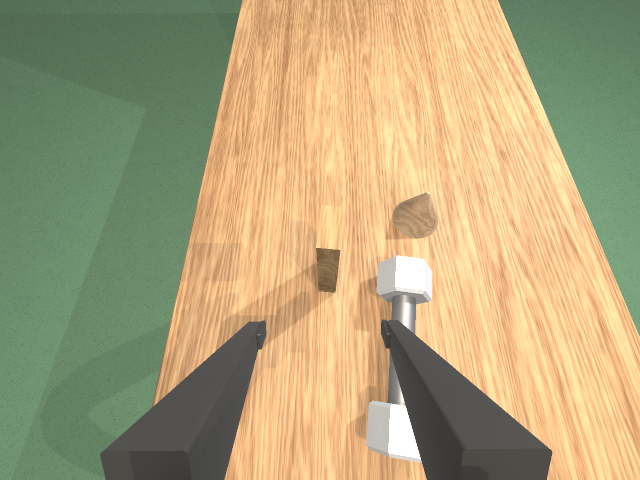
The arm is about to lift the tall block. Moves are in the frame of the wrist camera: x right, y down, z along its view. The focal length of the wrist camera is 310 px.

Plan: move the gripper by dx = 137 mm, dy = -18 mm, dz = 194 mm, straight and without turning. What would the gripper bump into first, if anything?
The dumbbell

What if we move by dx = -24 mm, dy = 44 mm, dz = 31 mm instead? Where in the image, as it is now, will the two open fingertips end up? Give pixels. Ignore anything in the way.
[236, 383] and [333, 382]

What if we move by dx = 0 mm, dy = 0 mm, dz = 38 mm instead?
[276, 311] and [369, 310]
